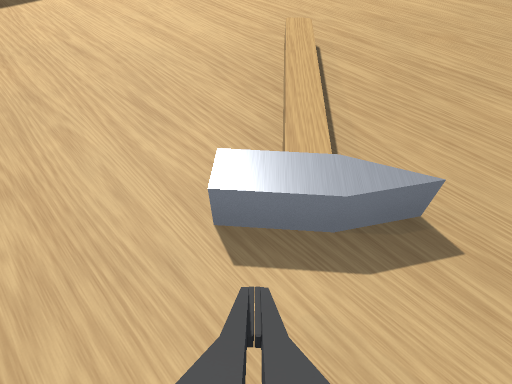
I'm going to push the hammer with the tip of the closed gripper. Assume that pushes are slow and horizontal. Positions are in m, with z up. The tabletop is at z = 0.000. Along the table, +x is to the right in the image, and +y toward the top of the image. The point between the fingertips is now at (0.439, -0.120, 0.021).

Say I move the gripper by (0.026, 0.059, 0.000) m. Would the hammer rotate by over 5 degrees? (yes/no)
no

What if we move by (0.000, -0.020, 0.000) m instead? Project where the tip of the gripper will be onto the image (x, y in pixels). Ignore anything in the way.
(254, 353)
